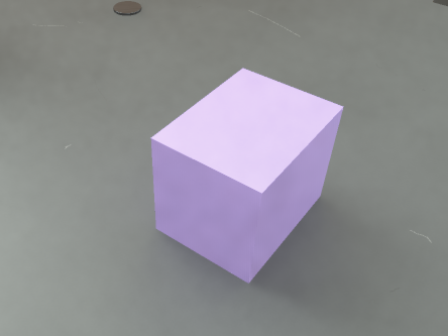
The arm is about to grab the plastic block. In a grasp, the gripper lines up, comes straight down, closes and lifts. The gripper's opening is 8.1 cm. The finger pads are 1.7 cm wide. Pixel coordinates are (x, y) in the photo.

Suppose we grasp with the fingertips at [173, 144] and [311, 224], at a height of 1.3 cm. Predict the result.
It's held firmly, and lifts cleanly.
